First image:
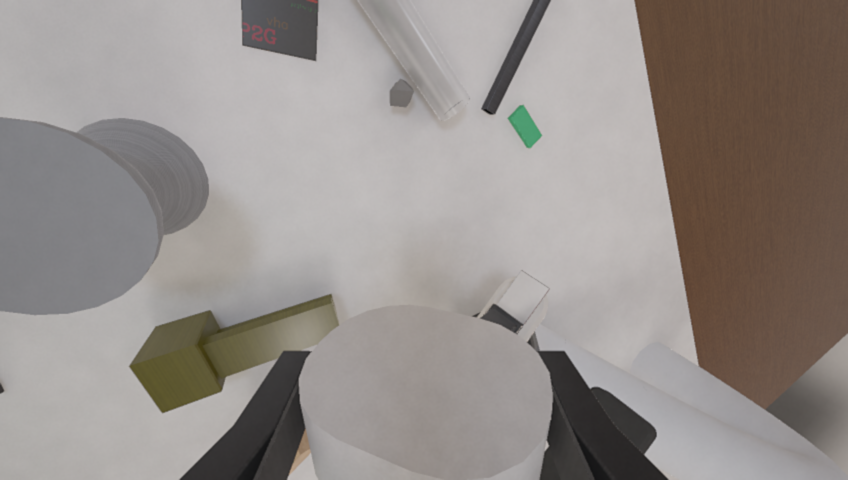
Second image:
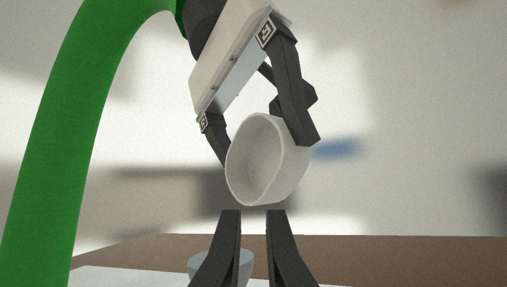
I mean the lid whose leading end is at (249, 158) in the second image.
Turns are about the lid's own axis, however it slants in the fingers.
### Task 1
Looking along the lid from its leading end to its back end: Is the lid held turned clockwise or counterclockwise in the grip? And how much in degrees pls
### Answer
Counterclockwise, 23°
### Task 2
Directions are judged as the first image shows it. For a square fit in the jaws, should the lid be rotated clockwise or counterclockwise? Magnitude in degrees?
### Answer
Counterclockwise, 23°
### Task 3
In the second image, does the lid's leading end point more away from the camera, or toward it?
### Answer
Toward
